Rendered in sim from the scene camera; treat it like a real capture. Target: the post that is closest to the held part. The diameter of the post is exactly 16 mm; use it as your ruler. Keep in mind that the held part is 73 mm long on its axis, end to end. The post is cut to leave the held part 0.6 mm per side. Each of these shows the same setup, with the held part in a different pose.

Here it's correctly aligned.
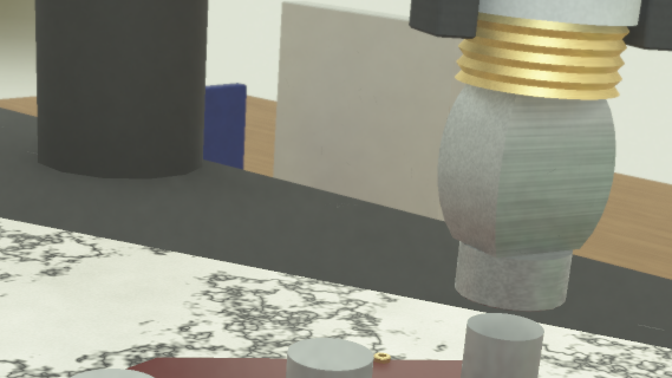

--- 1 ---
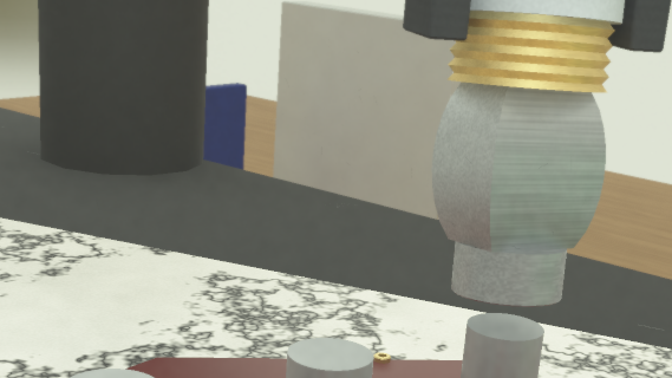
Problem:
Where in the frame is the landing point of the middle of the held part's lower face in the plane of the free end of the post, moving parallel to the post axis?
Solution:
(502, 323)

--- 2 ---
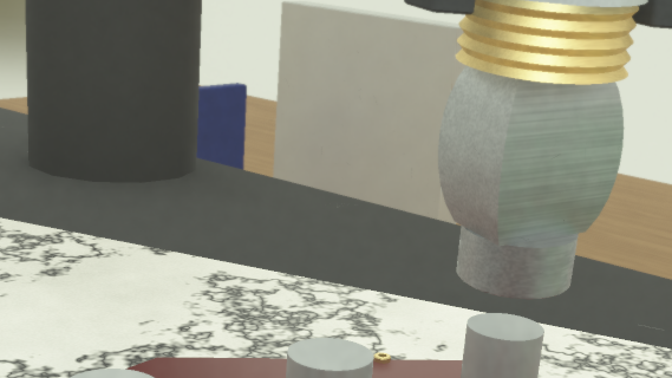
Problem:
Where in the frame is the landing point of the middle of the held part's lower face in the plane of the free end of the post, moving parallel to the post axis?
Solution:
(505, 334)

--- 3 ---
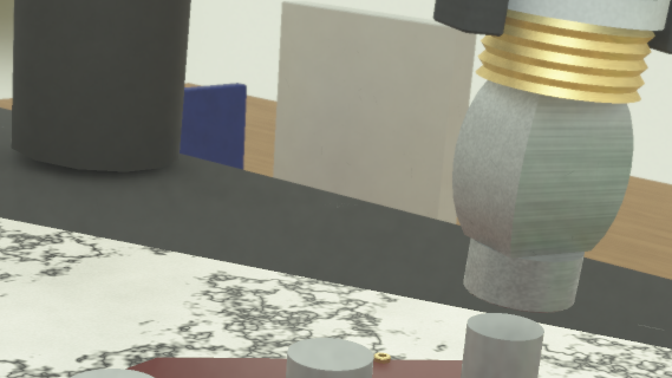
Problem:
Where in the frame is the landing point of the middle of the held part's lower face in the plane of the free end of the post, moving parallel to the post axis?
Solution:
(513, 329)

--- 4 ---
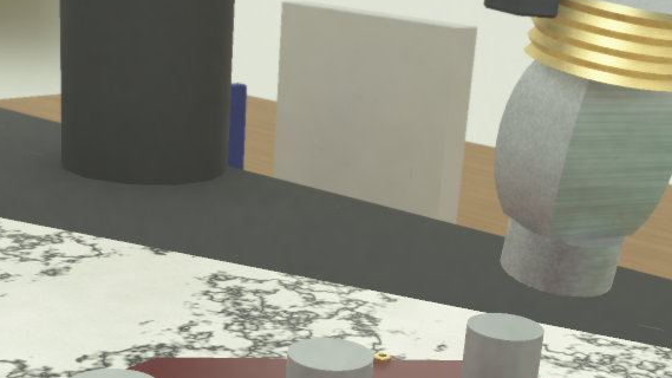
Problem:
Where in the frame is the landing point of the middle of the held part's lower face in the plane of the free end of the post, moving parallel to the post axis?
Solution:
(546, 334)

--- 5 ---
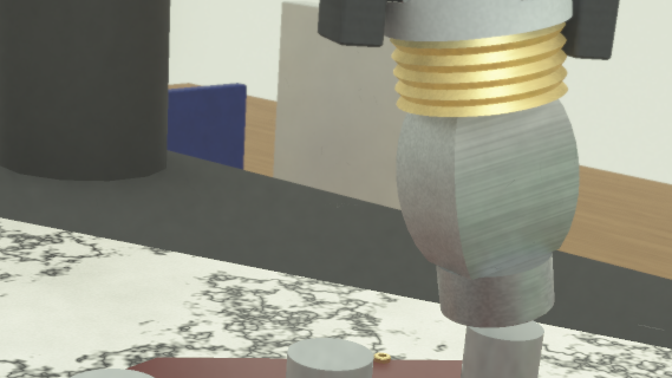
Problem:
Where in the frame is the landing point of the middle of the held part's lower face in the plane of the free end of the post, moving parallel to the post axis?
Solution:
(493, 335)

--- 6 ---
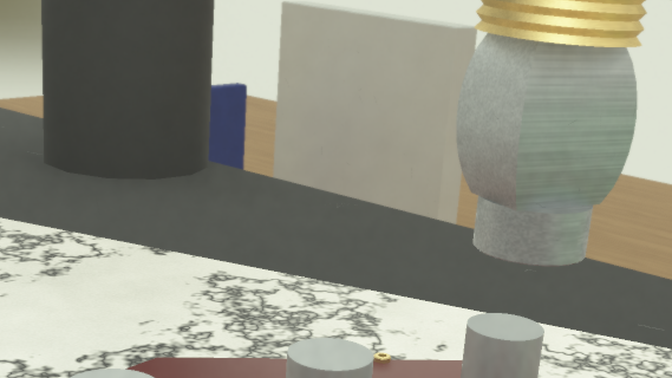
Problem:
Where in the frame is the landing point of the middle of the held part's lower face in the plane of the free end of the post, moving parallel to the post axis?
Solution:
(518, 327)

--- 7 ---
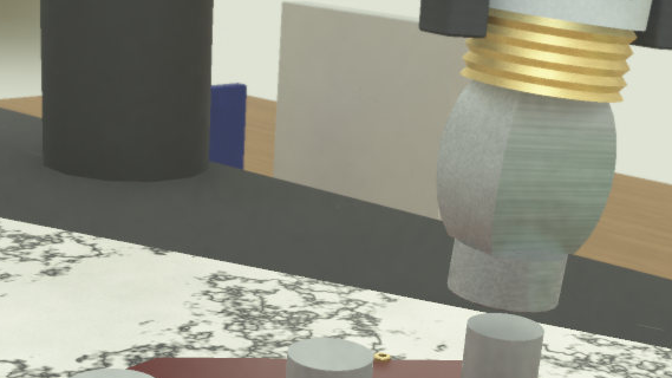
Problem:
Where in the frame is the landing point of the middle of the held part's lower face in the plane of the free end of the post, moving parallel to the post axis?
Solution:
(497, 328)
